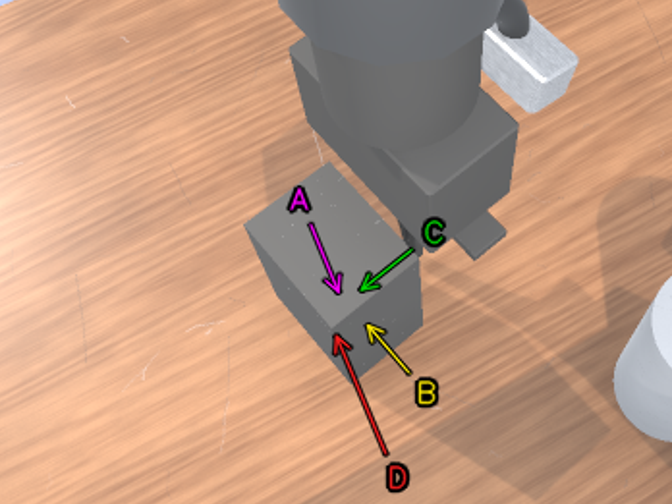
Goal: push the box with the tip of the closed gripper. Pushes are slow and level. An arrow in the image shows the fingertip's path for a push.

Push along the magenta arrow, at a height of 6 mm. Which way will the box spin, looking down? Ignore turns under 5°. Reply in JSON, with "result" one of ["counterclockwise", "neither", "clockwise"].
{"result": "neither"}

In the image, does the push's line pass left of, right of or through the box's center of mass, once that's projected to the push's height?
Through it

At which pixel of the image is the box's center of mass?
(340, 279)

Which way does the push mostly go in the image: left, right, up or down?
down

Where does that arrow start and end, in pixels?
From (310, 224) to (338, 291)
